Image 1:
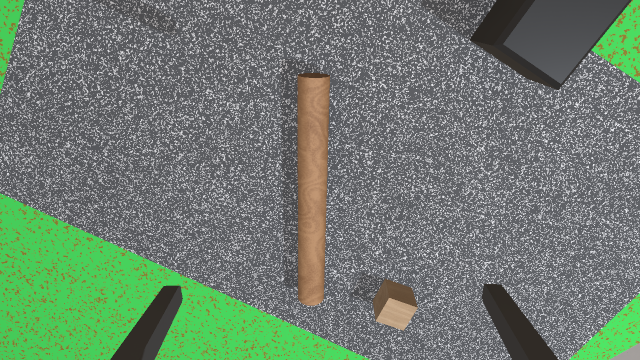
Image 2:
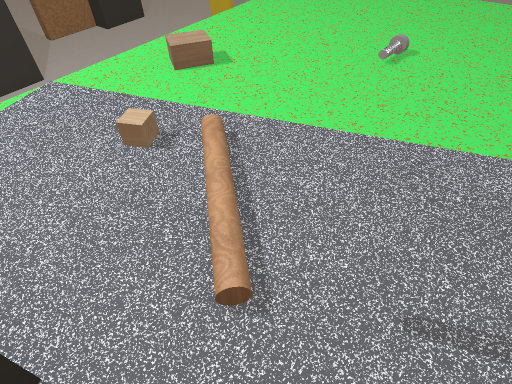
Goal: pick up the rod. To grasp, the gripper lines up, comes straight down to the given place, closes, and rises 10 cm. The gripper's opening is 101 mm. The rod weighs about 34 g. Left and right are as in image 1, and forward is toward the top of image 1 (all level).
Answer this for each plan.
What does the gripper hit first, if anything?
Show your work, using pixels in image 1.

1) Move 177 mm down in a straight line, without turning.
Path of the gripper's tip: [330, 291] to [329, 137]
Height above the table: 165 mm to -12 mm
After 166 mm, a finger hits the table at [407, 144].
Answer: The table
